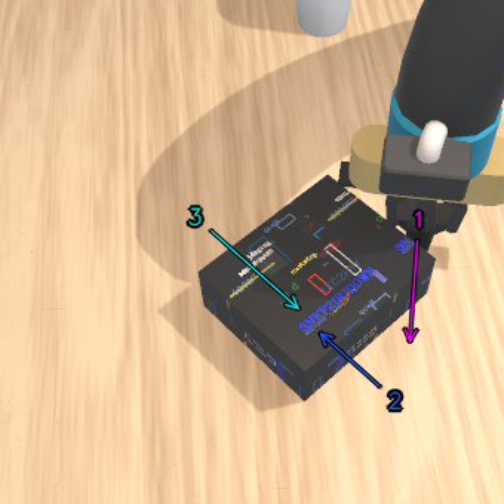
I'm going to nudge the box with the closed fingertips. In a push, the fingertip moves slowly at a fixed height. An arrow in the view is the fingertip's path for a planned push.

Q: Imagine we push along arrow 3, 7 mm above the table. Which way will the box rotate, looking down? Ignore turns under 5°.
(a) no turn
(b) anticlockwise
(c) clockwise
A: b
